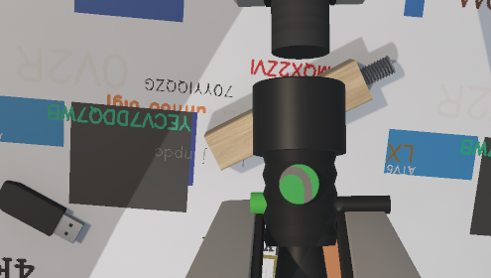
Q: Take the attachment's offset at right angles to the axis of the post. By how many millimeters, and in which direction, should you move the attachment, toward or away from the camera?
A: 9 mm away from the camera
